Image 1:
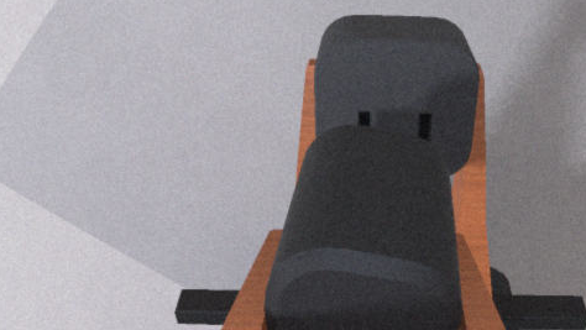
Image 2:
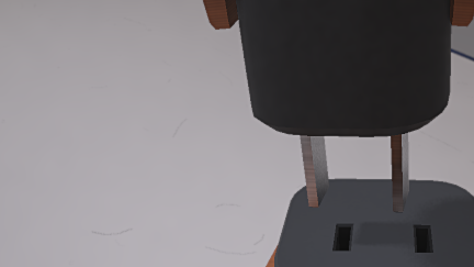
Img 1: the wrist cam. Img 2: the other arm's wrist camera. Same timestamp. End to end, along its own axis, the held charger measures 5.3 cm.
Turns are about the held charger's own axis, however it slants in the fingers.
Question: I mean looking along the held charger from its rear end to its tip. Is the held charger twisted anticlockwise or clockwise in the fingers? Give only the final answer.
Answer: Clockwise
